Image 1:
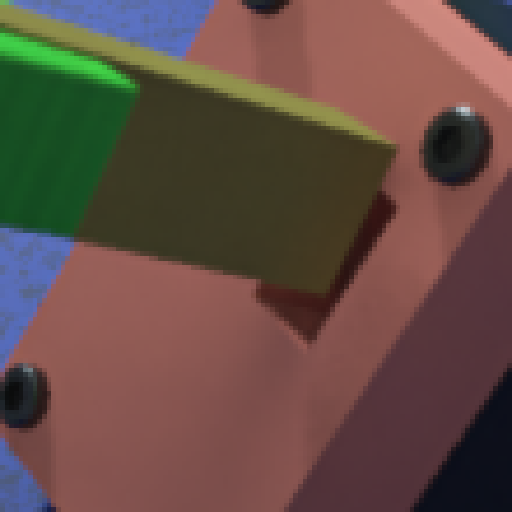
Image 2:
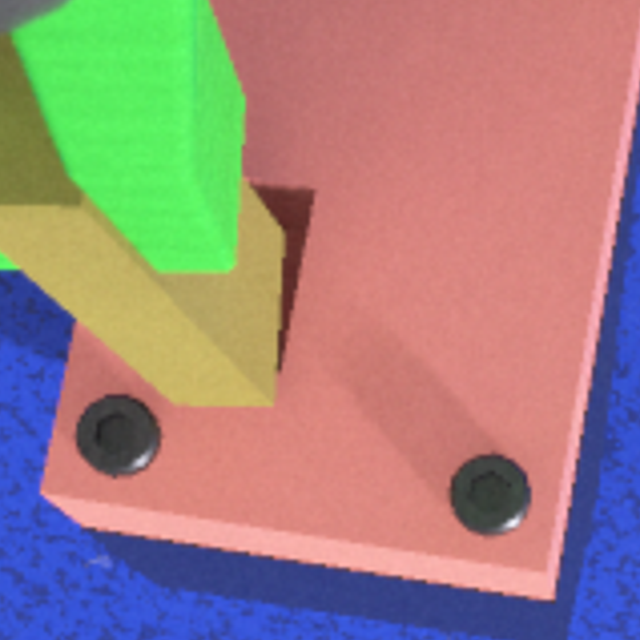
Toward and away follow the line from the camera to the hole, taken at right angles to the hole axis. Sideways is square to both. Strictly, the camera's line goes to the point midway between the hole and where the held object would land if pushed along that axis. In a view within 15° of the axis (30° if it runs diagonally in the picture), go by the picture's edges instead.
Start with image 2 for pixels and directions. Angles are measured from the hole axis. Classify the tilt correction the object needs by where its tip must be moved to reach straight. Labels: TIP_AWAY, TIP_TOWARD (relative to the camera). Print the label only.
TIP_AWAY
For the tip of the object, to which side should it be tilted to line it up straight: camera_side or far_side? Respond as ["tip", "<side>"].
["tip", "far_side"]
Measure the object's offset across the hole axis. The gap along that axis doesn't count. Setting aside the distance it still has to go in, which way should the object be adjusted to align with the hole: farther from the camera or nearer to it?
Farther
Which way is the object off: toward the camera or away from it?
Toward the camera, 3.7 mm.
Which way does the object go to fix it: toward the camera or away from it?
Away from the camera, 3.7 mm.
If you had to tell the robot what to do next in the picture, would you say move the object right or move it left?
I'd say move it right.
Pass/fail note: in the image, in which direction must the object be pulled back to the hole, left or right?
Right
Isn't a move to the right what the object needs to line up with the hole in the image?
Yes
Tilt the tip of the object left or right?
Left
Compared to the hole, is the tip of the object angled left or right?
Right.
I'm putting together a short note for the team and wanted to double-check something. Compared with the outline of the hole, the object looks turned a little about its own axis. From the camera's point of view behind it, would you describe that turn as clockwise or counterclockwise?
Counterclockwise
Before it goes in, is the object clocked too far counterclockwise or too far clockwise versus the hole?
counterclockwise
